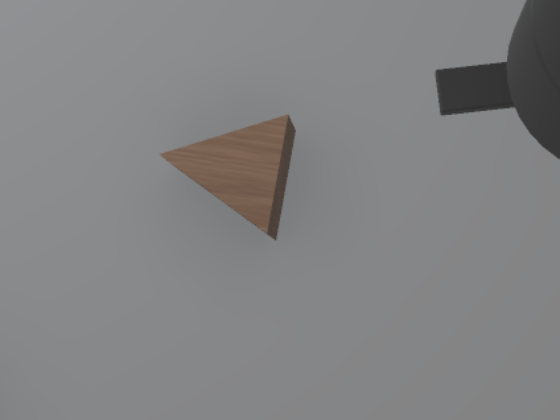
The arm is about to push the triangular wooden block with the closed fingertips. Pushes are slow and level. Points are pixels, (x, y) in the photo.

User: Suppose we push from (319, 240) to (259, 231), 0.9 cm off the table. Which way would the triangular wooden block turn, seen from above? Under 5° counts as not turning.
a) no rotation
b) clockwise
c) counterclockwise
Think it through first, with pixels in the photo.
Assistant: In the photo, it goes mostly left.
The center of mass is at (243, 173). Projected to the push's height, it's at (246, 176).
The push's line passes below the center of mass.
Pushing left, below the center of mass, turns it clockwise.
Answer: b
